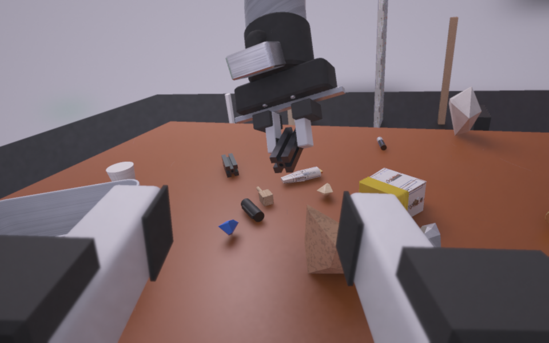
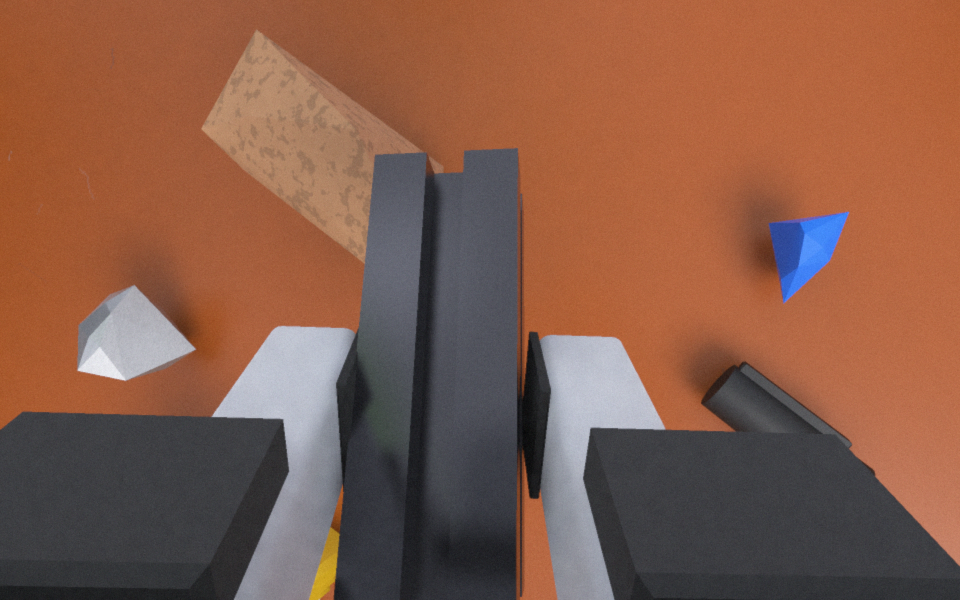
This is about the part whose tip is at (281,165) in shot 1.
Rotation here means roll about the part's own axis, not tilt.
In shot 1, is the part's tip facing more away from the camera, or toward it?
Toward
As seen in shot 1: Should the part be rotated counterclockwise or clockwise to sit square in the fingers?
Counterclockwise
